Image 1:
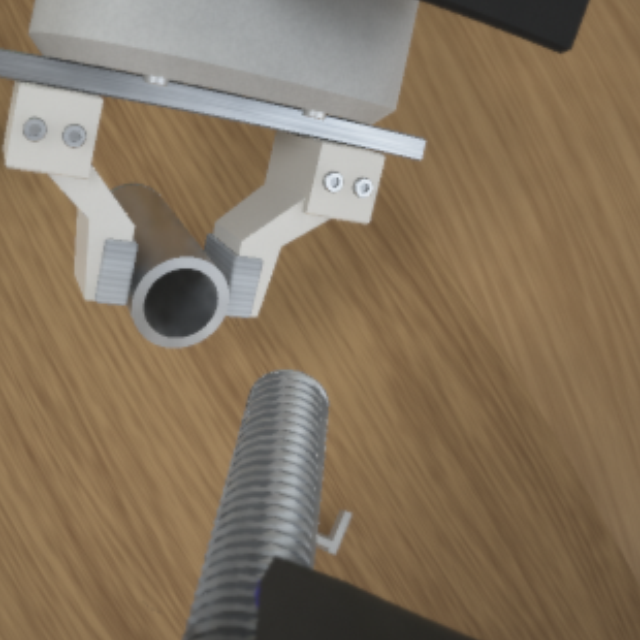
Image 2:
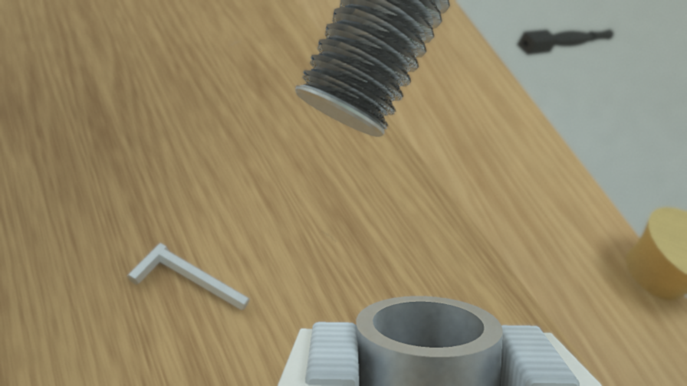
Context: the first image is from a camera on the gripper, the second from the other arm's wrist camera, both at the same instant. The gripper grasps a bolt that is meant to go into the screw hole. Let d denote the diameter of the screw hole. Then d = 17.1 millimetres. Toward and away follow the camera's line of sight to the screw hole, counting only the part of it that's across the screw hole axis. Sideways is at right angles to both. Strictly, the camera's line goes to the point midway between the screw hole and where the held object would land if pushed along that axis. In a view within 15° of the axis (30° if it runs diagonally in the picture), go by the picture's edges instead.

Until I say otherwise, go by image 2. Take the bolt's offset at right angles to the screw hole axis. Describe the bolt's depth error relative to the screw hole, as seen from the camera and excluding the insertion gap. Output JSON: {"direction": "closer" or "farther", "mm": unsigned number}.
{"direction": "farther", "mm": 3.3}
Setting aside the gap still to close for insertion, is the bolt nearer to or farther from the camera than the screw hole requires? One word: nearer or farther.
farther
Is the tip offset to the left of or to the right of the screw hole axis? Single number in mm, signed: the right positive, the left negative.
-13.9
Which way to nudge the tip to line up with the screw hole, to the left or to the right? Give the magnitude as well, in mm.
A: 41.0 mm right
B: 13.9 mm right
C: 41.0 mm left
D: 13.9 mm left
B
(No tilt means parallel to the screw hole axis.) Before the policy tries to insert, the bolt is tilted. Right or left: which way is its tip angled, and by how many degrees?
Left, 27 degrees
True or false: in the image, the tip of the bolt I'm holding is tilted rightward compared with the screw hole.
False
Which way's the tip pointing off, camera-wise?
Toward the camera.
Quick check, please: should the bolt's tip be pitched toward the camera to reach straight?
No
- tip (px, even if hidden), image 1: (288, 401)
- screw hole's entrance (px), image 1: (181, 303)
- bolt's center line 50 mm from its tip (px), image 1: (251, 605)
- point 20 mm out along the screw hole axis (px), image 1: (208, 348)
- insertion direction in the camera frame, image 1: [-0.32, -0.34, 0.88]
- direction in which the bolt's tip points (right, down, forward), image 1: [0.17, -0.36, 0.92]
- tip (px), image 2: (338, 115)
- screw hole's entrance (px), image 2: (427, 321)
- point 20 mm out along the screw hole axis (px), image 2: (429, 195)
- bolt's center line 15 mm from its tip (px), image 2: (382, 28)
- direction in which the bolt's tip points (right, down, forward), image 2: [-0.45, 0.89, 0.02]
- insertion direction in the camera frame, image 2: [0.01, 0.99, 0.15]
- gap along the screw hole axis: 32.0 mm
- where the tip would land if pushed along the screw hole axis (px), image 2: (340, 311)
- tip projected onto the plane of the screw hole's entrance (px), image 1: (233, 325)
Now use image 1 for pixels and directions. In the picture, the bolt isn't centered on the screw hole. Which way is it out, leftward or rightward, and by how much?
Rightward, 7.0 mm
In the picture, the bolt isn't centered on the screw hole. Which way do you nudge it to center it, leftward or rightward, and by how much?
Leftward, 7.0 mm
